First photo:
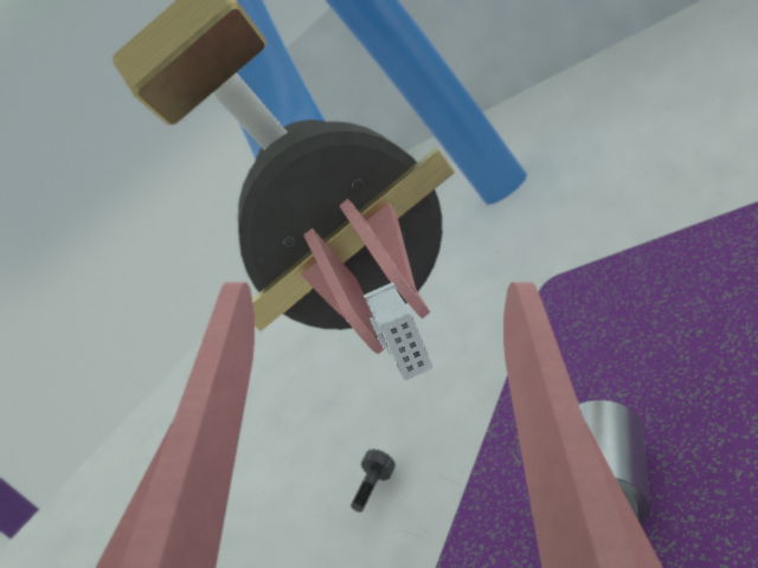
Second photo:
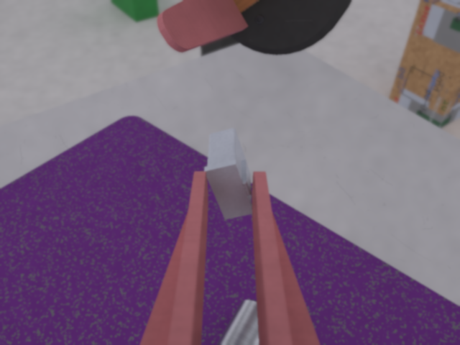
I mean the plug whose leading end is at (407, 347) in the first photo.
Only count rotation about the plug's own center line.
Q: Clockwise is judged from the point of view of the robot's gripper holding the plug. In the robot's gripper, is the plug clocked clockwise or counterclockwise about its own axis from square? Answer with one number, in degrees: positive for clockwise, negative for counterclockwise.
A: -17
